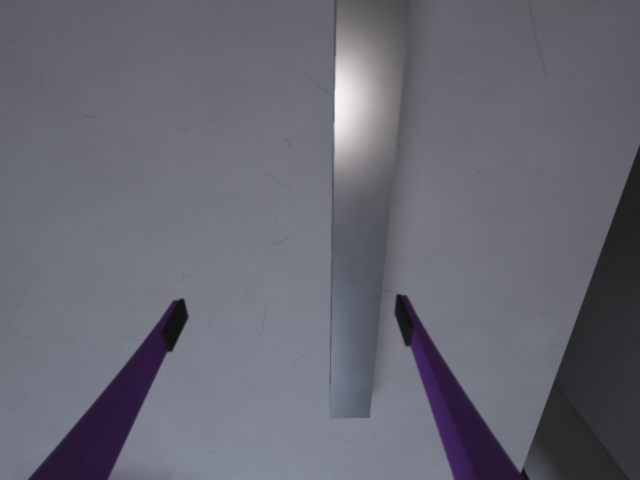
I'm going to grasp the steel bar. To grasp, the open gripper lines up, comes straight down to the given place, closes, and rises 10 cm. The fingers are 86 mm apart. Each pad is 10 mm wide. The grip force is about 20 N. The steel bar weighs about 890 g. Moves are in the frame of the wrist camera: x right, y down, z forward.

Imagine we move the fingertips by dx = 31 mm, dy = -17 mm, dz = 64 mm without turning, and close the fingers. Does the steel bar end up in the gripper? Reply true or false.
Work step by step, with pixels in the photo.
Open fingertips: (280, 258) and (423, 255)
Their height above the table: 5 mm
Way in: clear.
The fingers overlap it by 9 mm from their tips.
Width at the pads: 29 mm
Once gripped, the pads press on it head-on.
Weight: about 890 g
Center of mass: (357, 261), 3 mm horizontally from the middle of where it's gripped
The pads can hold that.
Answer: true

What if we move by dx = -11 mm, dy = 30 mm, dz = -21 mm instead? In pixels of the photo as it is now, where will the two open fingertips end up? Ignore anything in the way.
(132, 405) and (377, 398)

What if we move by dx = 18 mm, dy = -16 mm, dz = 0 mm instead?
(230, 269) and (438, 265)
